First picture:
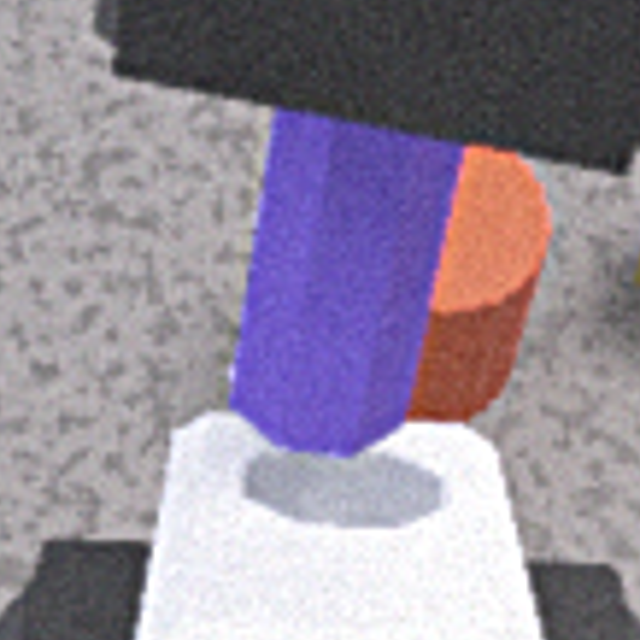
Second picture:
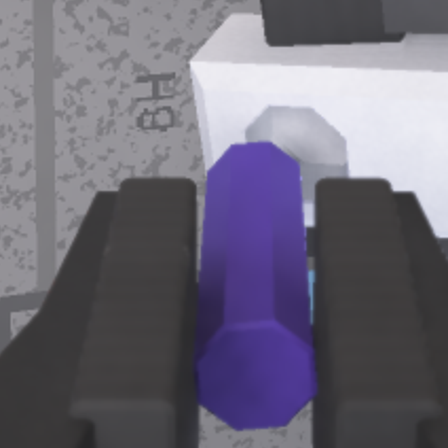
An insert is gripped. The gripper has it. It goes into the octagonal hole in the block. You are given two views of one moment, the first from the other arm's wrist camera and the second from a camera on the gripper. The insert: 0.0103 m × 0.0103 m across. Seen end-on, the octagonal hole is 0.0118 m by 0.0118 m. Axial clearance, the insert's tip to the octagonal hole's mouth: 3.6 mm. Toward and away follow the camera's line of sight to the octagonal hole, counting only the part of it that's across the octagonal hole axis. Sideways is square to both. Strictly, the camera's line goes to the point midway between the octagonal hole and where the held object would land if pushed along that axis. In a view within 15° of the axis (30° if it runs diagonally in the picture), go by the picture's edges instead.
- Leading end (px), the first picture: [316, 400]
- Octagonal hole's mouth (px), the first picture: [345, 483]
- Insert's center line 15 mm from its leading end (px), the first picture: [355, 195]
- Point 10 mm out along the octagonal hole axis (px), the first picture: [356, 318]
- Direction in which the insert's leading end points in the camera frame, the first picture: [-0.15, 0.82, 0.55]
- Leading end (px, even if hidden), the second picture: [255, 183]
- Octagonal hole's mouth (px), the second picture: [295, 154]
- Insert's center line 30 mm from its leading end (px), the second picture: [255, 320]
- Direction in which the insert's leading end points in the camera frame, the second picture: [0.00, -0.28, 0.96]
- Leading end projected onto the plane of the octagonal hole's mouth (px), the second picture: [265, 167]
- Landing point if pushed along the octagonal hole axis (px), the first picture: [312, 456]
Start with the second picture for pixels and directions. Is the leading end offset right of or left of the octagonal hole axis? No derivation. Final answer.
Left
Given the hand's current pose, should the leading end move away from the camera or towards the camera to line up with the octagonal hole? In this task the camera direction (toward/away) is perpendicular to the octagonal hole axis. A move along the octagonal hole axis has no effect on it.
Towards
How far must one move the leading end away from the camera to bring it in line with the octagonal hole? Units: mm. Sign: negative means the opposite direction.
-3.7
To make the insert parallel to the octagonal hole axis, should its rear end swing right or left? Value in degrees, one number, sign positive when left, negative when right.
14
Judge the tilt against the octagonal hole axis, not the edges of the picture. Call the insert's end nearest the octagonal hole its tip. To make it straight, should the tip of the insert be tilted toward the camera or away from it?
The tip should be tilted 16° toward the camera.
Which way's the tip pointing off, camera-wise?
Away from the camera.
